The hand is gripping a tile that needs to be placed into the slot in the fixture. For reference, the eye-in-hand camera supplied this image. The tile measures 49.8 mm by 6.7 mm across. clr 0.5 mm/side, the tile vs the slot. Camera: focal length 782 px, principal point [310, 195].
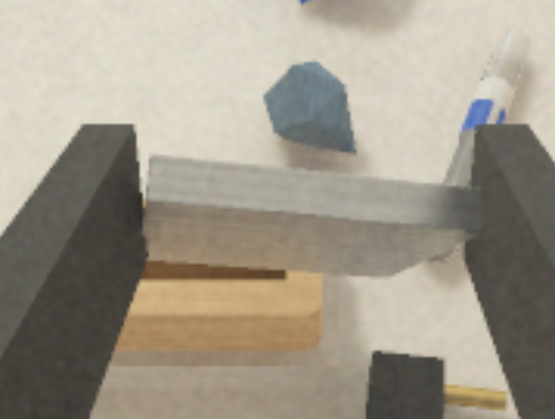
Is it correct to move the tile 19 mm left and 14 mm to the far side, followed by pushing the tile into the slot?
No. Tilt the tile's top 9 degrees left and 21 degrees to the far side, pivoting on its bottom. Then make that move, and guide it straight in.

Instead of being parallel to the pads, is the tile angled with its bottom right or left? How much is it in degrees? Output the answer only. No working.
13 degrees left

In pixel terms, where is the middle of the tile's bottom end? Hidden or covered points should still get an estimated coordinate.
[267, 252]

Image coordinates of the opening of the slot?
[175, 264]

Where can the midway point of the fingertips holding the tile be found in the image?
[305, 192]

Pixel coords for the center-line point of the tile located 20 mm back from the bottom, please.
[288, 231]

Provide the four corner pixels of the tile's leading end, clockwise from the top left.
[141, 224], [387, 246], [387, 278], [138, 259]

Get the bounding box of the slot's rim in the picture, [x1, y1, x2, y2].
[61, 249, 287, 279]

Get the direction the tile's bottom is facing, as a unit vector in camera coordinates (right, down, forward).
[-0.23, 0.25, 0.94]

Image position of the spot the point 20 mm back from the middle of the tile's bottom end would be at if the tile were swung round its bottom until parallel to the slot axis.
[262, 197]

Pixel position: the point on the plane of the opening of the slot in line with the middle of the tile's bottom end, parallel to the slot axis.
[272, 300]
